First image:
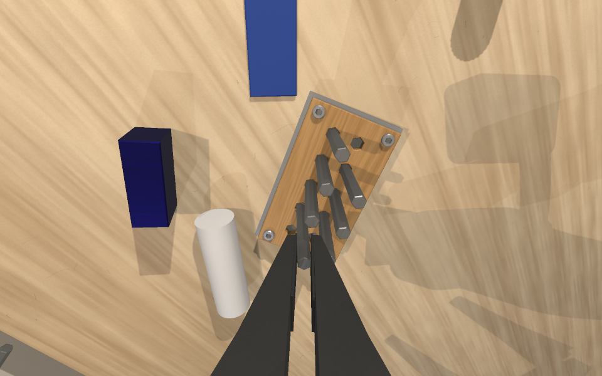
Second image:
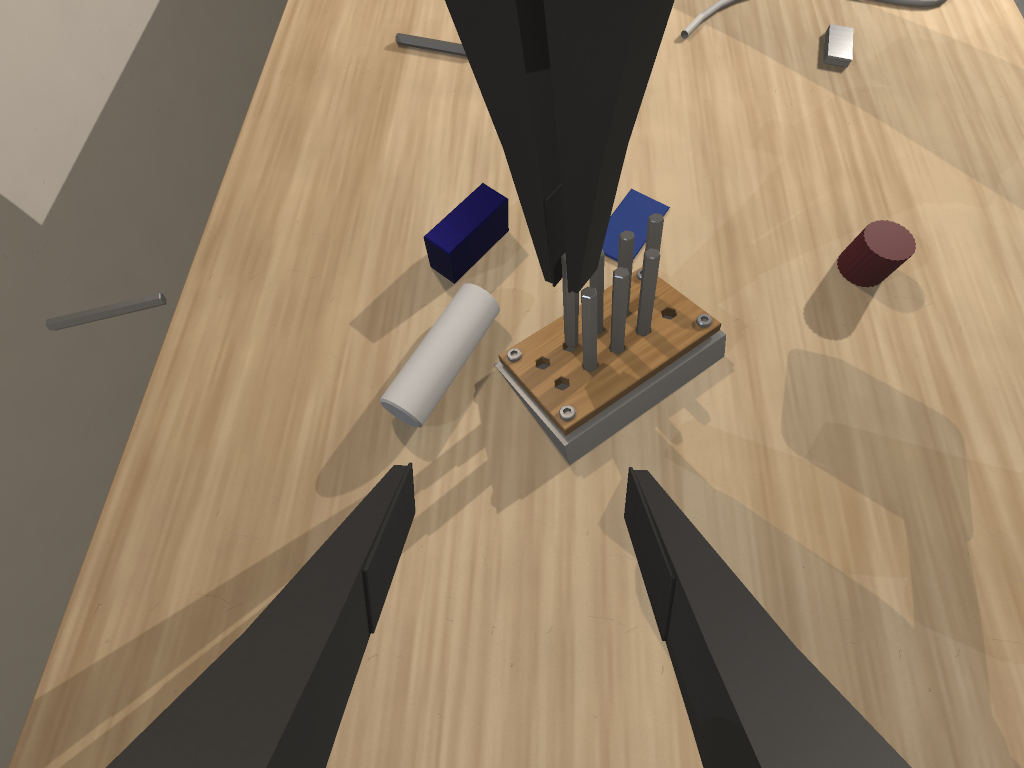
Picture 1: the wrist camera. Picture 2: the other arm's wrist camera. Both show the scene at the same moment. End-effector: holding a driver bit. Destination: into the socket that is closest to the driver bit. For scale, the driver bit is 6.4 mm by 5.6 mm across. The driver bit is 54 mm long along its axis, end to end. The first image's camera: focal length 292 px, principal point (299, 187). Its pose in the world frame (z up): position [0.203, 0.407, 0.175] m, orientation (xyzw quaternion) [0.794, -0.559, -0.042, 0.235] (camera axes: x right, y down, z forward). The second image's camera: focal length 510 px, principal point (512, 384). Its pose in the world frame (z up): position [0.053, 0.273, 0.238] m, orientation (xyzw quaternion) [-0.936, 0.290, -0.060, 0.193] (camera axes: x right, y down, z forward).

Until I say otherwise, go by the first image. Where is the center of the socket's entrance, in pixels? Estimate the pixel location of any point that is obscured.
(300, 208)
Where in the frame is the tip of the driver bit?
(301, 207)
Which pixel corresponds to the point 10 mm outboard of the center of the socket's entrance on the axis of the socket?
(300, 215)
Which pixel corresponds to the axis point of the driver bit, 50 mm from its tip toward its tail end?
(304, 259)
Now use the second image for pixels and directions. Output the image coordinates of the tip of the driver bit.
(571, 342)
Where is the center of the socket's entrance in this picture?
(570, 345)
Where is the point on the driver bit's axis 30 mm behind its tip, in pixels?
(570, 298)
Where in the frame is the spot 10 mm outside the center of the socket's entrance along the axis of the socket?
(569, 331)
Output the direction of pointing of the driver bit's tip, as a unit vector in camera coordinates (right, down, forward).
[0.11, 0.53, 0.84]
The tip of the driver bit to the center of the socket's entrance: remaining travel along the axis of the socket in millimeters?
1 mm
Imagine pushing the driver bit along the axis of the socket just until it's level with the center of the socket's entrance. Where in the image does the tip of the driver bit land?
(571, 344)
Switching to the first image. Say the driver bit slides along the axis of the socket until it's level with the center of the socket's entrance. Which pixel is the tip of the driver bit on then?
(301, 206)
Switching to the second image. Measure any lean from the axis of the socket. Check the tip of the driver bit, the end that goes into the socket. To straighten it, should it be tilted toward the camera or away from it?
Toward the camera
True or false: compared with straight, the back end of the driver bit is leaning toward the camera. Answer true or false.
true
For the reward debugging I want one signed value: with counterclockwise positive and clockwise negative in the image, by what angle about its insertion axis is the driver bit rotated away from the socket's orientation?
21°
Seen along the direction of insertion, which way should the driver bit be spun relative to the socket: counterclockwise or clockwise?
It should be spun clockwise.
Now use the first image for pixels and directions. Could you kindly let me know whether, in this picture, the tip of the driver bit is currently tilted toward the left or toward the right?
The tip is tilted toward the left.
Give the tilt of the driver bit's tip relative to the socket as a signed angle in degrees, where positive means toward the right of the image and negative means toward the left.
-2°
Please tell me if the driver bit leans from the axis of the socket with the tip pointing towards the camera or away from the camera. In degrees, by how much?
towards, 1°
